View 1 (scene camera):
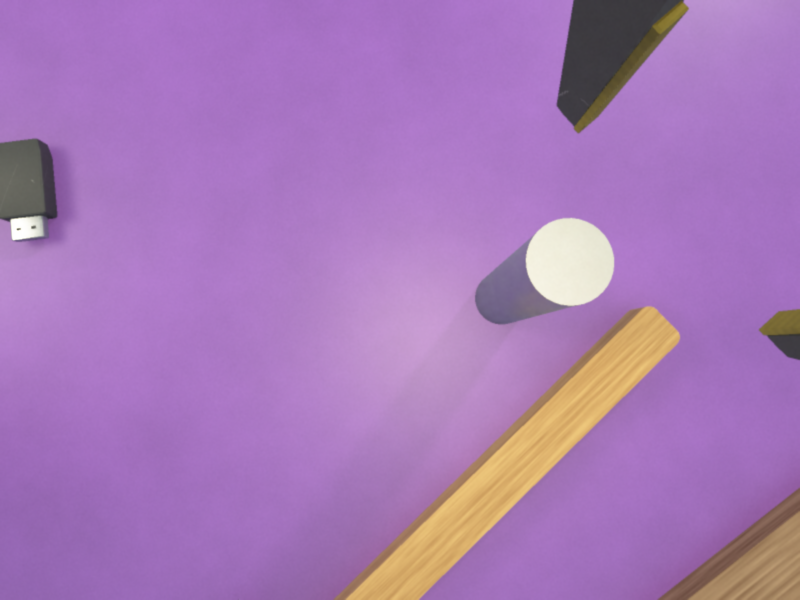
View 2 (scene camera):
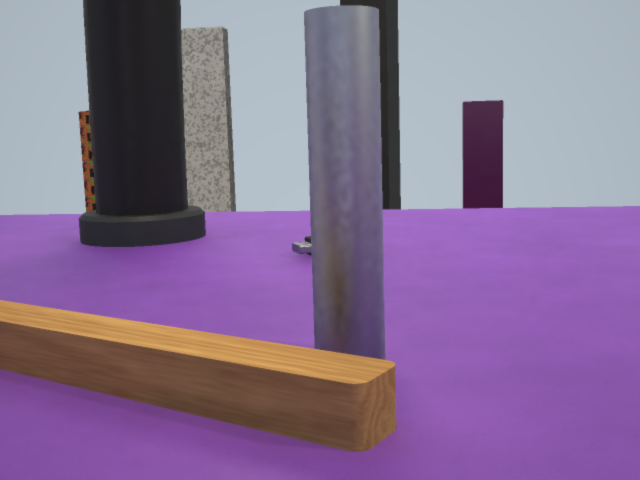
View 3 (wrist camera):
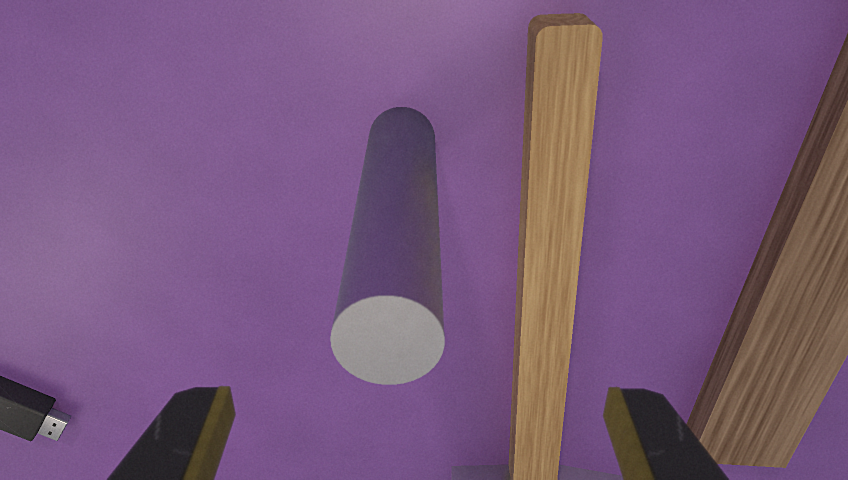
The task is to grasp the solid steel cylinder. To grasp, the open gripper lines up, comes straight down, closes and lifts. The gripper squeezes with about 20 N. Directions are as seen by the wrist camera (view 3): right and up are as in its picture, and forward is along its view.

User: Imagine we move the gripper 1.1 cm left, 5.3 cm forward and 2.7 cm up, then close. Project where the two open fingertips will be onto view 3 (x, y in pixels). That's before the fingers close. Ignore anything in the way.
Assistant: [255, 228] and [495, 229]

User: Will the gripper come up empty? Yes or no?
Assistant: Yes

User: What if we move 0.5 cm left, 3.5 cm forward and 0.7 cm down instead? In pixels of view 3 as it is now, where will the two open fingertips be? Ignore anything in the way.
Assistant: [261, 392] and [534, 392]
